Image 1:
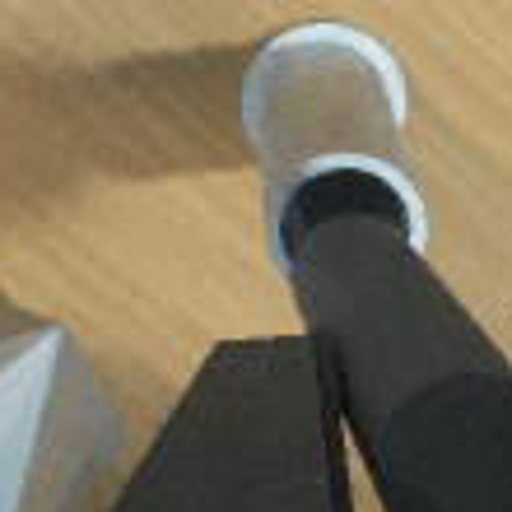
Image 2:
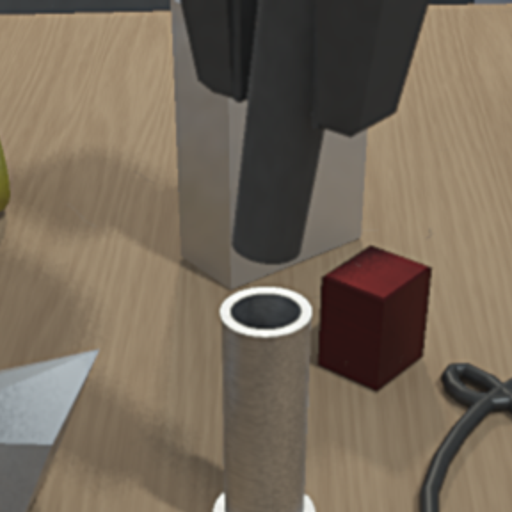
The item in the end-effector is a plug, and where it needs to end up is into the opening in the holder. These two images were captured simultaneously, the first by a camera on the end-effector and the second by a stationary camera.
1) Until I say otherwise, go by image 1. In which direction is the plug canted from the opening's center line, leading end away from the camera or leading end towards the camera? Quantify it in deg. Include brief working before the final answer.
Leading end at (353, 276)
30 mm back along its center line: (421, 387)
If it were straight, that would be at (377, 411)
The difference has a component of 15.7 px towards the camera
At about 11.96 px/mm, that's 15.7 / 11.96 = 1.3 mm
Its tail end leans asin(1.3 / 30) = 2° that way, so its leading end points away from the camera
So: 2 deg away

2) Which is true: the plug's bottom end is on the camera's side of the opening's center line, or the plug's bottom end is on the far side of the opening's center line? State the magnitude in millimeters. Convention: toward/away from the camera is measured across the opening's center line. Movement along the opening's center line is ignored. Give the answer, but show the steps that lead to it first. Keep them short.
Image 1: leading end at (353, 276), opening at (345, 230)
Image 2: leading end at (266, 245), opening at (265, 311)
Let g be the gap along the axis, d the offset away from image 1's camera, and s the offset to the right in image 1
s ≈ 0.0 mm
In image 1 it looks 4.3 mm out along the axis: 0.33 g + 0.94 d = 4.3
In image 2 it looks 11.0 mm out along the axis: 0.85 g - 0.43 d - 0.31 s = 11.0
Solving: g = 13.0 mm, d = 0.0 mm
So: 0.0 mm

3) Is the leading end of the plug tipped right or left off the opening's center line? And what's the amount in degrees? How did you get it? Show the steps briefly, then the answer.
Leading end at (353, 276)
30 mm back along its center line: (421, 387)
If it were straight, that would be at (377, 411)
The difference has a component of 48.4 px right
At about 13.04 px/mm, that's 48.4 / 13.04 = 3.7 mm
Its tail end leans asin(3.7 / 30) = 7° that way, so its leading end points left
So: 7 deg left

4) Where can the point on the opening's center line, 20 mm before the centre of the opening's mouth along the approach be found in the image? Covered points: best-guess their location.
(358, 304)

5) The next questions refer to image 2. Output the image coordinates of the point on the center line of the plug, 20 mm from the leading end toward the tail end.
(283, 137)

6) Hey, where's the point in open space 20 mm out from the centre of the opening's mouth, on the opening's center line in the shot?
(266, 208)

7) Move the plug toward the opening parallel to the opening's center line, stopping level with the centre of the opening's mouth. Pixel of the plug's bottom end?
(265, 311)

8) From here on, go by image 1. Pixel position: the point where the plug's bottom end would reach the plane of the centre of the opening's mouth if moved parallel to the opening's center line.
(345, 230)

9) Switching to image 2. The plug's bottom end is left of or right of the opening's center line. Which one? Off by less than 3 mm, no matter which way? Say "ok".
ok

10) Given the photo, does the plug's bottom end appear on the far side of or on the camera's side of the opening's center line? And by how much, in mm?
0.0 mm
